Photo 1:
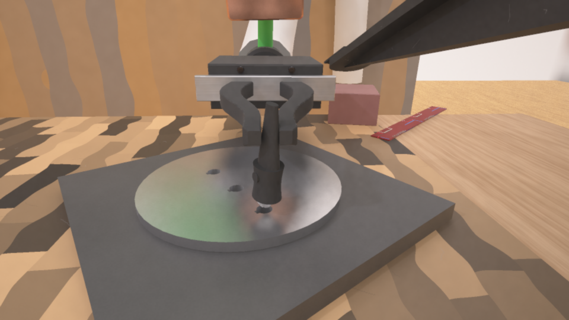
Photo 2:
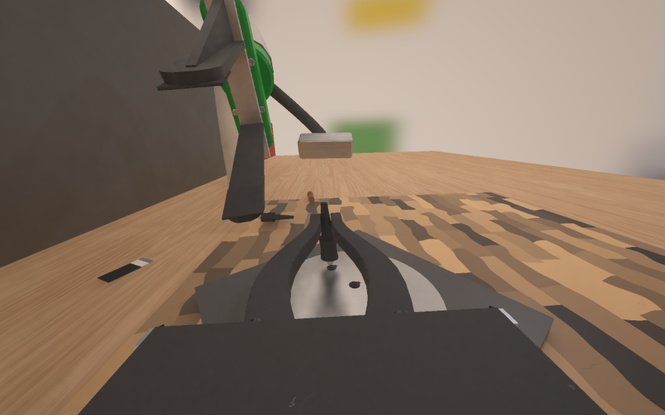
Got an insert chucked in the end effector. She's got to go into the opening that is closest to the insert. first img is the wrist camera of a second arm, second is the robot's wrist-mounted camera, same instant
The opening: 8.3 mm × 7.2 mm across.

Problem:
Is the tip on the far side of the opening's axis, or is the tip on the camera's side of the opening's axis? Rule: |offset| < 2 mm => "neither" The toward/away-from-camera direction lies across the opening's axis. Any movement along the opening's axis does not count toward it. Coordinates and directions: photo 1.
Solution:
neither

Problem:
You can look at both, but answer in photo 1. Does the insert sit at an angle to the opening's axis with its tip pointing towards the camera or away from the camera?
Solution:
Away

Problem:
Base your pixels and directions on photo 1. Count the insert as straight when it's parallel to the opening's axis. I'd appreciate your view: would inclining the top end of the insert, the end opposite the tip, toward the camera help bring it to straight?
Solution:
No
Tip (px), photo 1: [266, 205]
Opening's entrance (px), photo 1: [264, 209]
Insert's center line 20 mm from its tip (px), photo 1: [268, 164]
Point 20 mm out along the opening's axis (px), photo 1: [263, 167]
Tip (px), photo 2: [330, 263]
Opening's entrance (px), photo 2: [331, 267]
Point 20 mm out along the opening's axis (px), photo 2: [330, 242]
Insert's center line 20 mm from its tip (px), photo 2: [327, 238]
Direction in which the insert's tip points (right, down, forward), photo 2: [0.09, 0.96, 0.25]
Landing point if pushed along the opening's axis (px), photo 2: [330, 266]
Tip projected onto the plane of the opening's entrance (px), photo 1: [266, 210]

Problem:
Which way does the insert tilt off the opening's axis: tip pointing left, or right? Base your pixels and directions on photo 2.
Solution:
Right

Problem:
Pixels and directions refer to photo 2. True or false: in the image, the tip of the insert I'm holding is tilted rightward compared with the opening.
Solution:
True
